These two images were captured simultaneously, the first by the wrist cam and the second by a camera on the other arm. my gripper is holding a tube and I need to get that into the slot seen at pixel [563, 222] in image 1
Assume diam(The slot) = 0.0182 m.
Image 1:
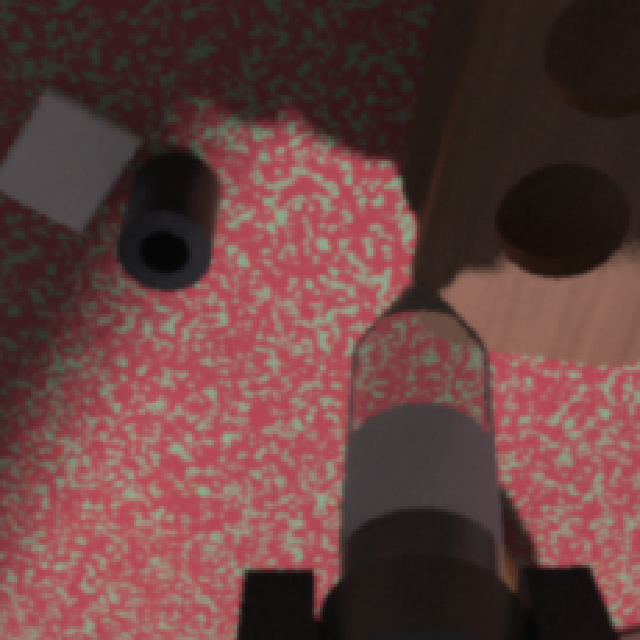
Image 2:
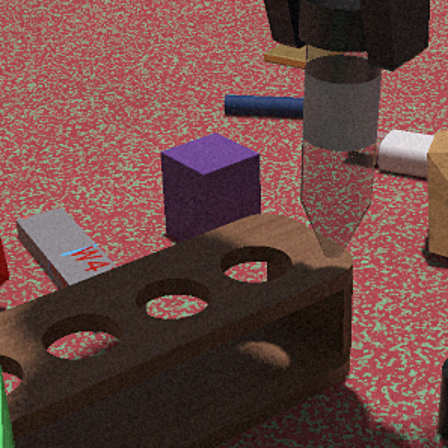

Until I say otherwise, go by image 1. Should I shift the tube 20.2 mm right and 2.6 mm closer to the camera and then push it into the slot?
No. Tilt the tube's back end 2 degrees right, pivoting on its leading end. Then make that move, and slide it straight in.
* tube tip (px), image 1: [419, 293]
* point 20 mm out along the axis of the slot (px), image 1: [586, 312]
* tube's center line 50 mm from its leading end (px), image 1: [420, 582]
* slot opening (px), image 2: [255, 263]
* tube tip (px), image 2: [332, 253]
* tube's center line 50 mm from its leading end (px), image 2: [343, 59]
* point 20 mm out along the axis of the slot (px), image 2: [254, 192]
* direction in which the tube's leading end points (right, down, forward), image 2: [-0.01, 0.85, 0.52]
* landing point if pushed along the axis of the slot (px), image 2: [332, 278]
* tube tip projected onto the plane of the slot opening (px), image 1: [416, 264]
